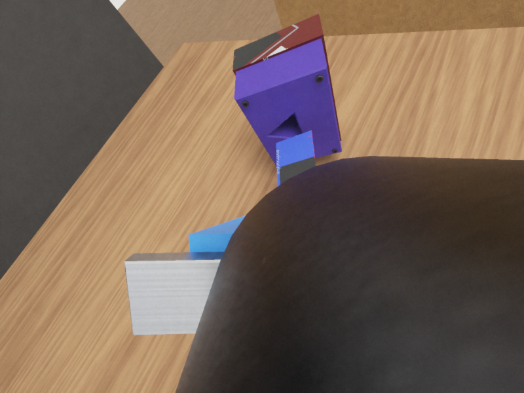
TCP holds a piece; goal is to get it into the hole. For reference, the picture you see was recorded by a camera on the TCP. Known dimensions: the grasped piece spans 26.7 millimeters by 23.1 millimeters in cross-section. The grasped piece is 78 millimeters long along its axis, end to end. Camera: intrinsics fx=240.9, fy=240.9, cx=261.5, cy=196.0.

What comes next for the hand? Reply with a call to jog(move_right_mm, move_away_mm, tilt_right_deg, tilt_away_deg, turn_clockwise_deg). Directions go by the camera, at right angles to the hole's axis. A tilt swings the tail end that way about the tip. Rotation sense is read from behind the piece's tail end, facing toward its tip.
jog(-5.5, 0.4, 1, 0, -23)
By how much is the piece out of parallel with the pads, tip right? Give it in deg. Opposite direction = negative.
1
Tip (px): (297, 141)
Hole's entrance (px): (288, 130)
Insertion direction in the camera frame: [-0.01, -0.89, 0.46]
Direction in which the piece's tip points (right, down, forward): [0.00, -0.89, 0.46]
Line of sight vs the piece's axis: 50 deg
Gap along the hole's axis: 12.2 mm
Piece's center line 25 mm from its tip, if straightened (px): (300, 170)
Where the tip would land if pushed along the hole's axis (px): (296, 129)
